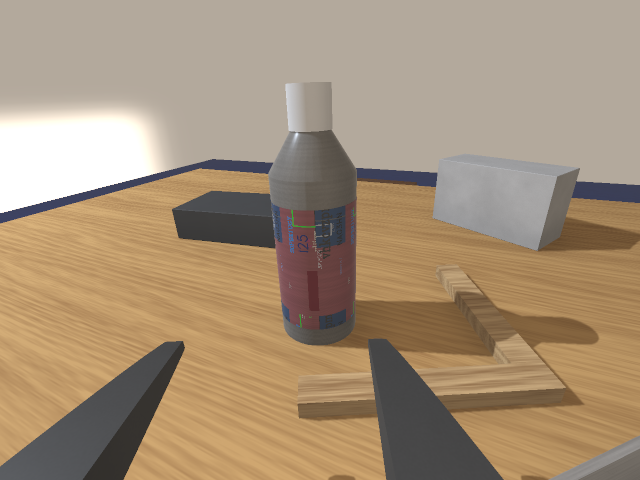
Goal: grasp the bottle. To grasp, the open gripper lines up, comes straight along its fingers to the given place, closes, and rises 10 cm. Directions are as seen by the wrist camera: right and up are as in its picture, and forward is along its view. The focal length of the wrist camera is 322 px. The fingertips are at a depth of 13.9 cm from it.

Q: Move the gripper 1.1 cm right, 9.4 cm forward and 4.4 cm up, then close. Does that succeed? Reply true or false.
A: true

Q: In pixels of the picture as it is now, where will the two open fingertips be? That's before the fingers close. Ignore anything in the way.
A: (253, 241) and (363, 239)
